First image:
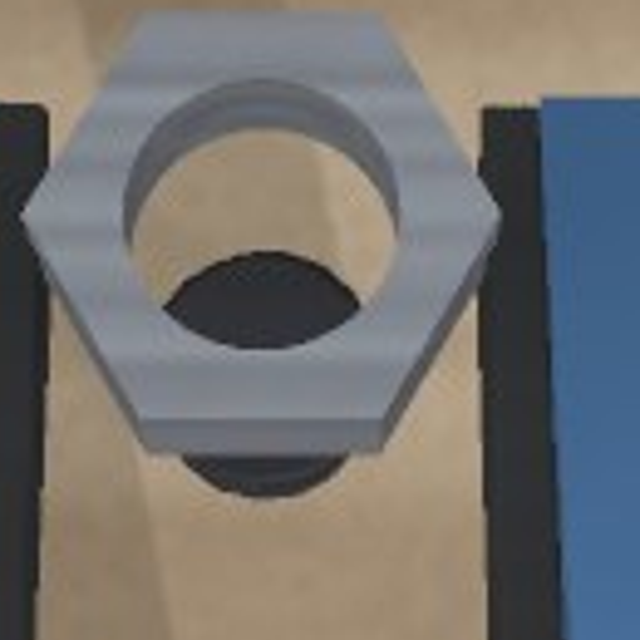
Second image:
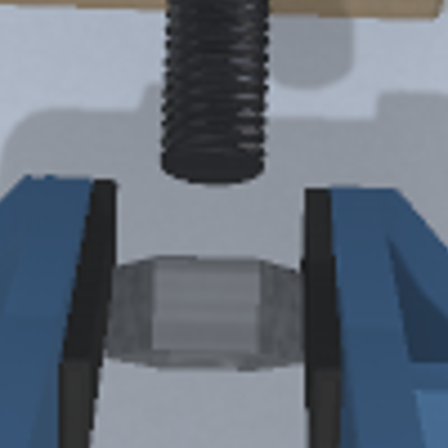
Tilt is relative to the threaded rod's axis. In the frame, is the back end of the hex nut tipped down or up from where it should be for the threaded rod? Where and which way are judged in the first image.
up

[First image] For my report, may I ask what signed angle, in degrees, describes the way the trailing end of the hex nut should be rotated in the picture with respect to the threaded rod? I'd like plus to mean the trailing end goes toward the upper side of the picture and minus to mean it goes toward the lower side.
-9°

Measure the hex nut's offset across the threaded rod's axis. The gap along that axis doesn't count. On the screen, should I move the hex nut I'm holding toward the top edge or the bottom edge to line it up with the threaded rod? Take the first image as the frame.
bottom

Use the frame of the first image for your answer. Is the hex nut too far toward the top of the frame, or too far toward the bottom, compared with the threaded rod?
Too far toward the top
